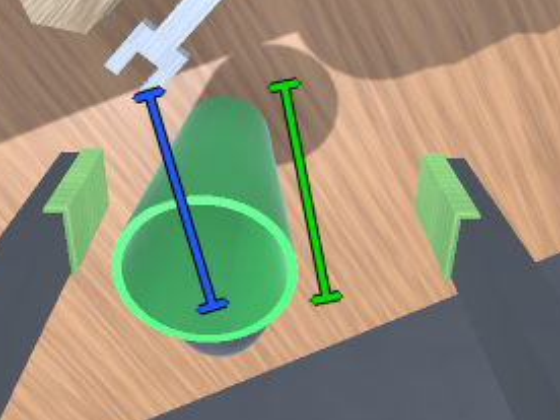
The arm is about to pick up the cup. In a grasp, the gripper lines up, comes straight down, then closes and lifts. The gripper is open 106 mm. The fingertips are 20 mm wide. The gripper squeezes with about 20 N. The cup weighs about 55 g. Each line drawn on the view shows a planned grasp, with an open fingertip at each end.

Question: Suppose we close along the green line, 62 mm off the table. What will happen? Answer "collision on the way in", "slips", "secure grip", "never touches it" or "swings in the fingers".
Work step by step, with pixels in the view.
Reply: Open fingertips: [284, 85] and [326, 298]
Way in: clear.
The fingers overlap it by 33 mm from their tips.
They meet a corner or a slope.
That's too steep for friction to hold.
Answer: slips
